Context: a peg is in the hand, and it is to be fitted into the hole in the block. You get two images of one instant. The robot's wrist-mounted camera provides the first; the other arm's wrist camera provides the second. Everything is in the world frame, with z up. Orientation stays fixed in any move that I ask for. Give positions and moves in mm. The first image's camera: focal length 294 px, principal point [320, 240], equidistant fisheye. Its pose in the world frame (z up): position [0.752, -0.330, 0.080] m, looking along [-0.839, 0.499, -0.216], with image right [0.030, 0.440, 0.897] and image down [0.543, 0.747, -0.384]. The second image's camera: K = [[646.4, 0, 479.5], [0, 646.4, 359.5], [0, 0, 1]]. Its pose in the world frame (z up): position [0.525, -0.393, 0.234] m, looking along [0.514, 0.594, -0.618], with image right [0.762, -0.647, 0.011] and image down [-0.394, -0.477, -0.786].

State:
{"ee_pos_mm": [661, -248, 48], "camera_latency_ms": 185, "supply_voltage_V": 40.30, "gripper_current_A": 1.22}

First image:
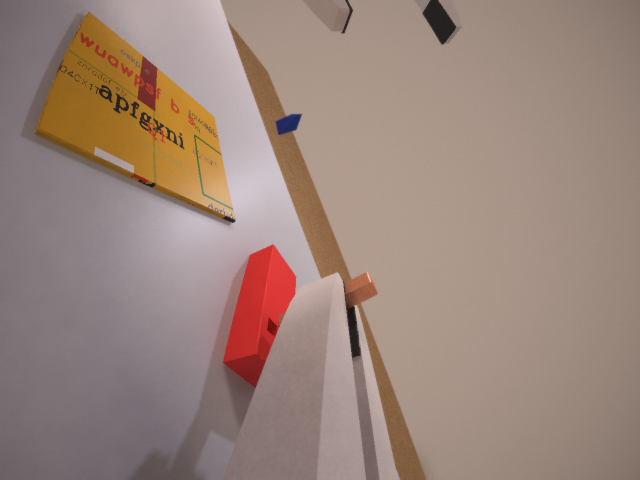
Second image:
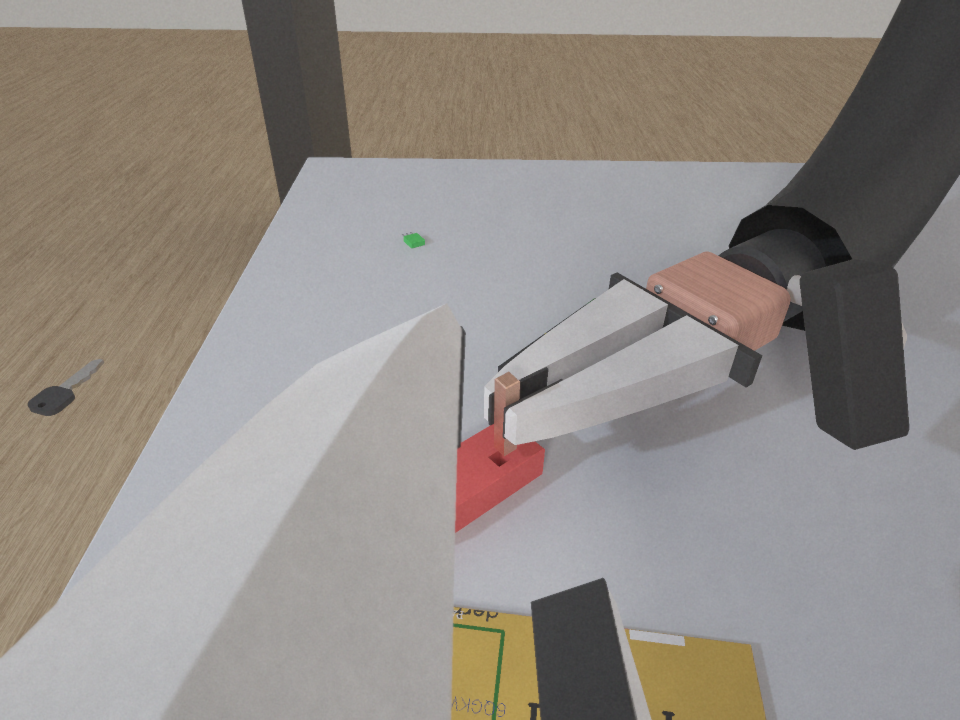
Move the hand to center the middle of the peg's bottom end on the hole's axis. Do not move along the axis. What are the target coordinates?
[659, -247, 48]
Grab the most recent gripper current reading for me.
1.22 A
